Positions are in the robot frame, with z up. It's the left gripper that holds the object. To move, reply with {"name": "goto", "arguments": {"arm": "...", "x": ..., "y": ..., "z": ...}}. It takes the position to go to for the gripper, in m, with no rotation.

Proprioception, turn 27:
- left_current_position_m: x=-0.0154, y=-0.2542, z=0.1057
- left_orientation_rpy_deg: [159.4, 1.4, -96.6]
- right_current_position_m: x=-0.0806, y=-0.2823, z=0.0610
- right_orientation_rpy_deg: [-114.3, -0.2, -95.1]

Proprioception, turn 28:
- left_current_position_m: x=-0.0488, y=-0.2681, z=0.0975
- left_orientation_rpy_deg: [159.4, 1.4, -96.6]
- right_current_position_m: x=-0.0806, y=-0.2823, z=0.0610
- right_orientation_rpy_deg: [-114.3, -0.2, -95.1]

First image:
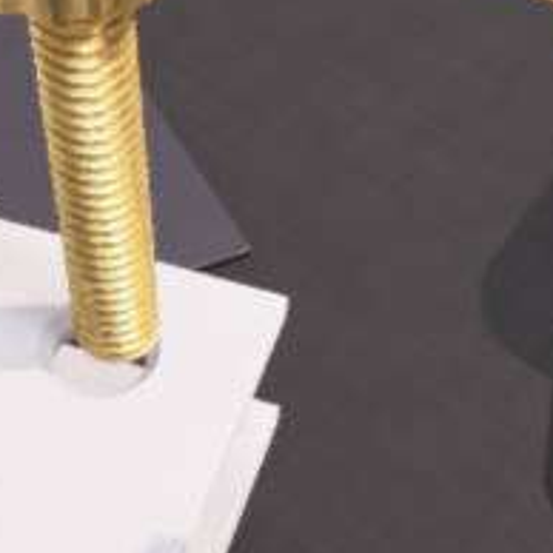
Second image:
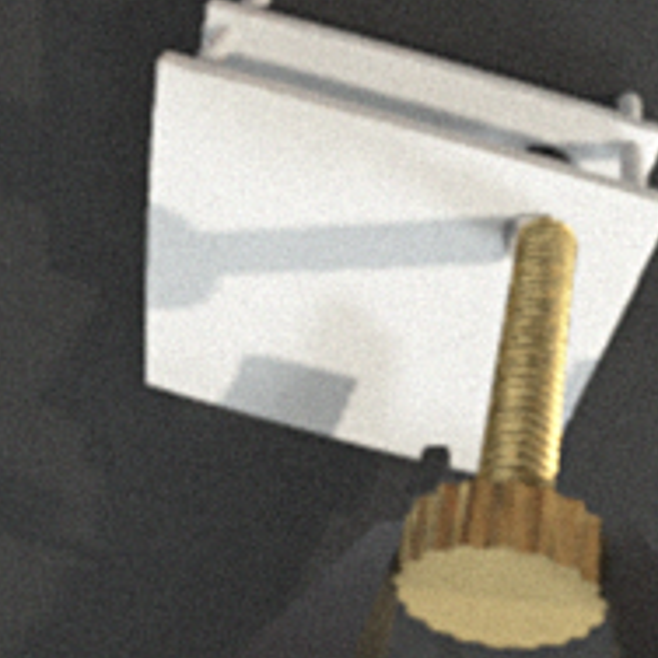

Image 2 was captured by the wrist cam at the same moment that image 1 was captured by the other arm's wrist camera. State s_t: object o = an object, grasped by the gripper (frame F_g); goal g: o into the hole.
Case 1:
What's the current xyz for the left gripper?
x=-0.0488, y=-0.2681, z=0.0975
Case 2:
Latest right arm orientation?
[-114.3, -0.2, -95.1]
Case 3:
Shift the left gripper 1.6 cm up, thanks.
{"name": "goto", "arguments": {"arm": "left", "x": -0.0488, "y": -0.2681, "z": 0.1135}}
